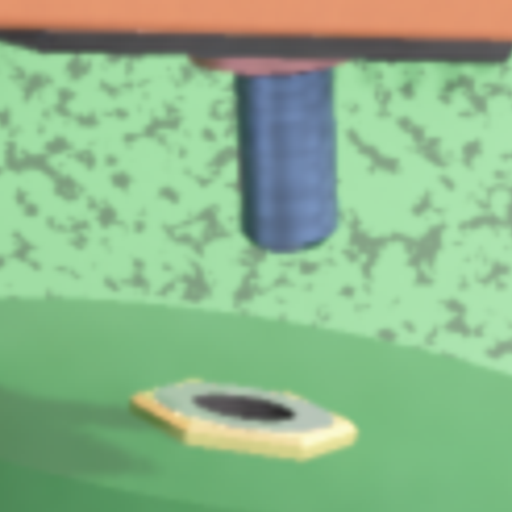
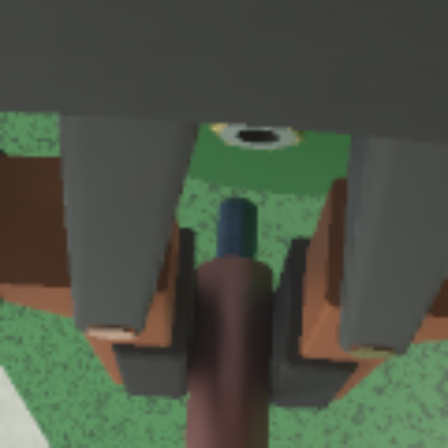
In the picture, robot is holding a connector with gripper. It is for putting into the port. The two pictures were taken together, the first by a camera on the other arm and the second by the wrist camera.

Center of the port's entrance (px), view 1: (244, 408)
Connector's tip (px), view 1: (289, 242)
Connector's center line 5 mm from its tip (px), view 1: (286, 156)
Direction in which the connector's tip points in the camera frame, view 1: [0.10, 0.89, 0.44]
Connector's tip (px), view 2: (238, 203)
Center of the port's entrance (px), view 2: (257, 136)
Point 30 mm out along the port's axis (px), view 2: (244, 346)
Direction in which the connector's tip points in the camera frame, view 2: [0.07, -0.96, 0.27]
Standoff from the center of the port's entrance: 10.3 mm
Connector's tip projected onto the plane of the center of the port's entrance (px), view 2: (243, 133)
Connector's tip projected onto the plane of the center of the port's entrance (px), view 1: (260, 418)
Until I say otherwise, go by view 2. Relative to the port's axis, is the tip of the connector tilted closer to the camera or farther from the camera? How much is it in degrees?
14° farther
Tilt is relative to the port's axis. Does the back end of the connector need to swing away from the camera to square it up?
Yes
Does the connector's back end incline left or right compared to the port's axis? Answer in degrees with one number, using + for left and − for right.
-1
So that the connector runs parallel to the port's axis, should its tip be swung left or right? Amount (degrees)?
1° right
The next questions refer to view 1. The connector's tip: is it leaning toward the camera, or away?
away
